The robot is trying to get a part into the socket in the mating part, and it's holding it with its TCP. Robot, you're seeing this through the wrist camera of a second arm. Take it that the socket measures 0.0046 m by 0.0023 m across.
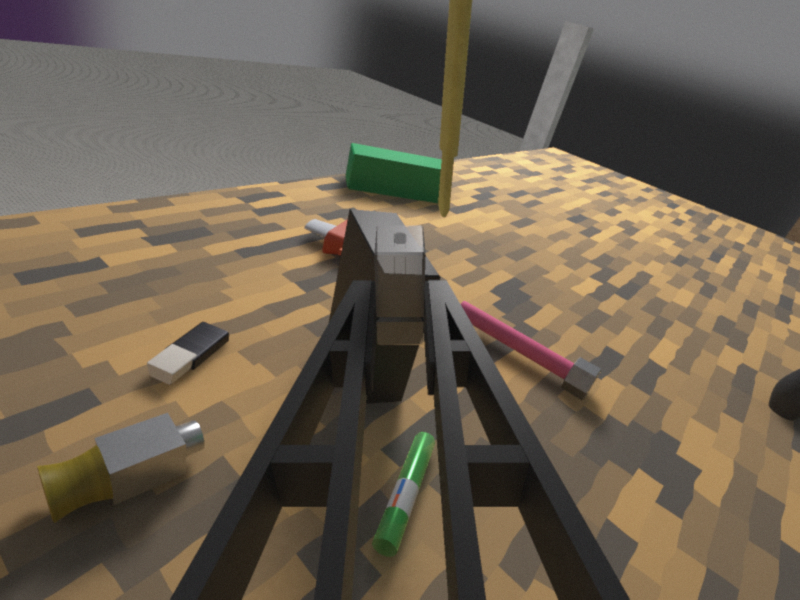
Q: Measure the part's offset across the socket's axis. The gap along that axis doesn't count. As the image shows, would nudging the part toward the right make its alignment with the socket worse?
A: Yes
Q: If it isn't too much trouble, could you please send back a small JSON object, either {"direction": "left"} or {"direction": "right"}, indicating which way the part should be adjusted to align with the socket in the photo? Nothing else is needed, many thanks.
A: {"direction": "left"}
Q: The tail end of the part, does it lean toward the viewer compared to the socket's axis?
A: yes
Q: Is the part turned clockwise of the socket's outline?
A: No.
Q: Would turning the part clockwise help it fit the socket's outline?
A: Yes.
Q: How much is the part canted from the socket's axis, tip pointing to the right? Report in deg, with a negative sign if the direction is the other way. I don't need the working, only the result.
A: -1
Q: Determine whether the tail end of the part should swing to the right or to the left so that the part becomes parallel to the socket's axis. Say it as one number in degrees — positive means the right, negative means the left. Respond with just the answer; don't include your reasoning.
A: -1
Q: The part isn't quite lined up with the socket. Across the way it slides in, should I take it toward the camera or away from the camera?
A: toward
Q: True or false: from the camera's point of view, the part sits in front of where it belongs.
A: False
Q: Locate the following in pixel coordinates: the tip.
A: (443, 215)
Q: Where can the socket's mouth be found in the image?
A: (399, 238)
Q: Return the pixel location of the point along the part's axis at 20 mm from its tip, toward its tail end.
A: (450, 121)
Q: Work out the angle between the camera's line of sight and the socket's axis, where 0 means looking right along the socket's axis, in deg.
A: 62
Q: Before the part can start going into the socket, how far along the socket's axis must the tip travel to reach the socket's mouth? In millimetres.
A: 0 mm
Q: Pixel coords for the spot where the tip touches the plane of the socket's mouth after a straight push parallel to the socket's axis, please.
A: (443, 216)
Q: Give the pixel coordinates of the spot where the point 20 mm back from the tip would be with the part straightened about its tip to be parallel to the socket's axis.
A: (448, 119)
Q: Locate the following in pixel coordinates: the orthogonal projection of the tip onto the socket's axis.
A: (399, 237)
